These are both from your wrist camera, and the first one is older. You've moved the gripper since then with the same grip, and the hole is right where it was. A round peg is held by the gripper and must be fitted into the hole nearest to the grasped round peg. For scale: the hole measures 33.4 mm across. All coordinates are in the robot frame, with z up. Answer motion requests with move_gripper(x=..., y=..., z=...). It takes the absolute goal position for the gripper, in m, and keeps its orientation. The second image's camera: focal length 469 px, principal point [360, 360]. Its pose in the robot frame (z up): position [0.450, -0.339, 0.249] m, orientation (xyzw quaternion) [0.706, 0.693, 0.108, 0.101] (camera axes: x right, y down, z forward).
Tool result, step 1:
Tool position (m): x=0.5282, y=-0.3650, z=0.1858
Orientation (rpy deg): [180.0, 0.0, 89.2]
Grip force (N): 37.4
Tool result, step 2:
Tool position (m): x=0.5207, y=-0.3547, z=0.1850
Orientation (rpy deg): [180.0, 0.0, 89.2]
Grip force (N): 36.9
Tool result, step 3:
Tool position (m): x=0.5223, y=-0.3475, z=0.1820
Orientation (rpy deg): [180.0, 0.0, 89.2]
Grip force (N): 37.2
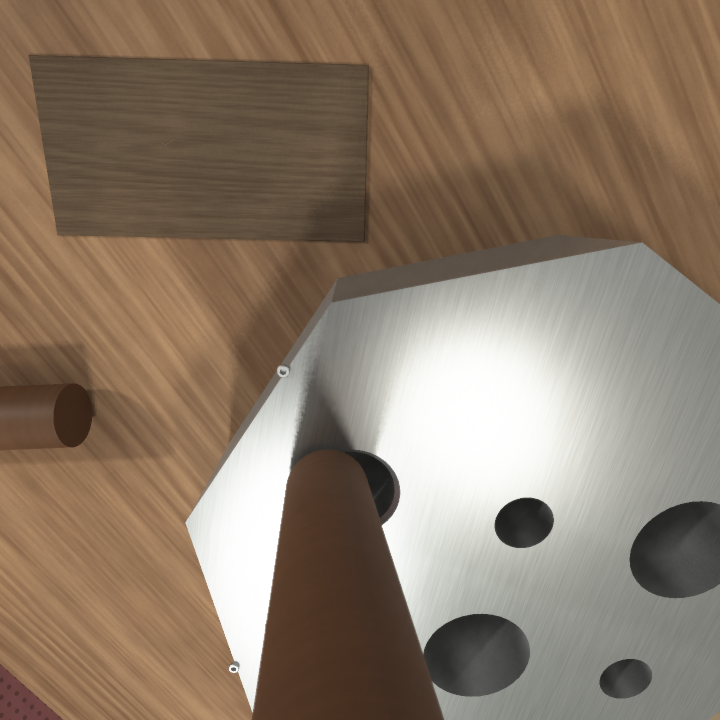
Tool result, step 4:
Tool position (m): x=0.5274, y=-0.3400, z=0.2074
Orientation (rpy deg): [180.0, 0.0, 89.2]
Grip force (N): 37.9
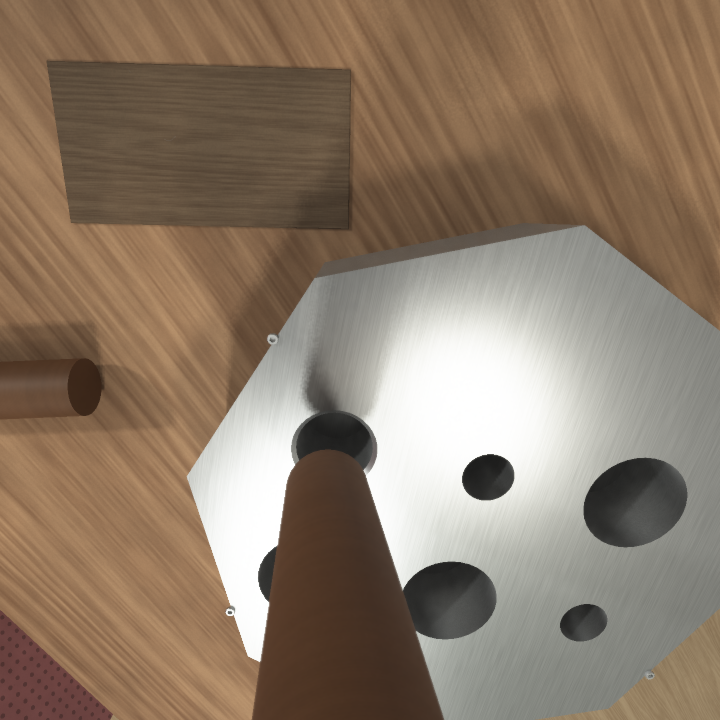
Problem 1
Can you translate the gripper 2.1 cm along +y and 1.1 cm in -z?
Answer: move_gripper(x=0.5274, y=-0.3190, z=0.1964)
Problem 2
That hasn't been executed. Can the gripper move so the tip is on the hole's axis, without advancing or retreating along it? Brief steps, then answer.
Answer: Now at x=0.5274, y=-0.3400, z=0.2074
Move by x=-0.0001, y=0.0015, z=0.0000
x: 0.5274 - 0.0001 = 0.5273
y: -0.3400 + 0.0015 = -0.3385
z: 0.2074 + 0.0000 = 0.2074
Answer: move_gripper(x=0.5273, y=-0.3385, z=0.2074)
